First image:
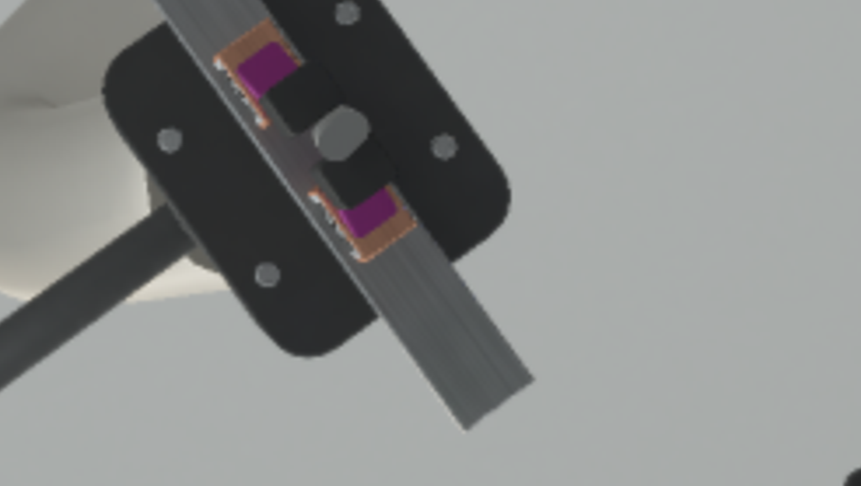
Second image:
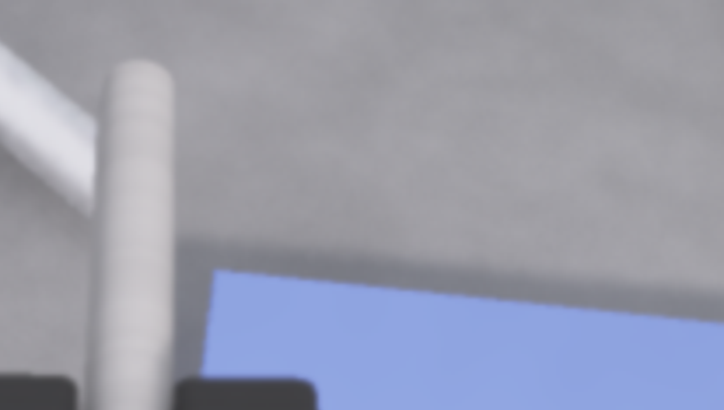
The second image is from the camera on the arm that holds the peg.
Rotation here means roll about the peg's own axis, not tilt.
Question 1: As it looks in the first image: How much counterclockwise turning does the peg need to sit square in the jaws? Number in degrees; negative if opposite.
-10
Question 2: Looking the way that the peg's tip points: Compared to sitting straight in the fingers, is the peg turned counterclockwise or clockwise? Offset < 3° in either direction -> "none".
clockwise
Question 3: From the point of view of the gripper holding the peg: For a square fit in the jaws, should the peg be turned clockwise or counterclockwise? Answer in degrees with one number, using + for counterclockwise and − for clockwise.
10
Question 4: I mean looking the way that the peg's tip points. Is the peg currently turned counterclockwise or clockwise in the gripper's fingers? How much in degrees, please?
clockwise, 10°
